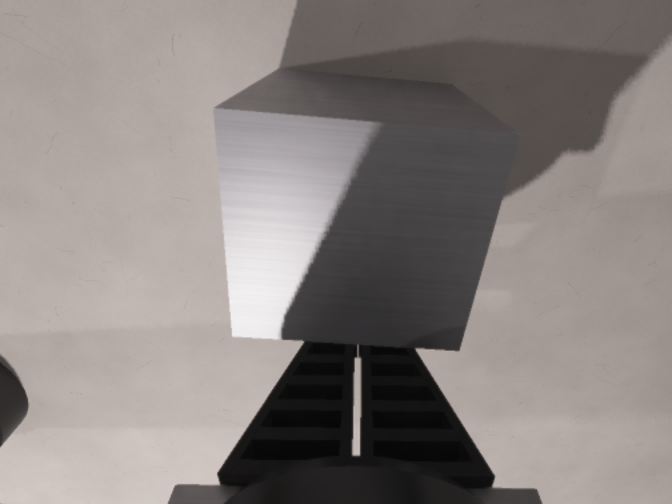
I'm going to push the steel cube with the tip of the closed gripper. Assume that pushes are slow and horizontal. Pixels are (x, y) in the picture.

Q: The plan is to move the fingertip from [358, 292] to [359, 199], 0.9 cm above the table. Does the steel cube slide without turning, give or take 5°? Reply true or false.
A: true
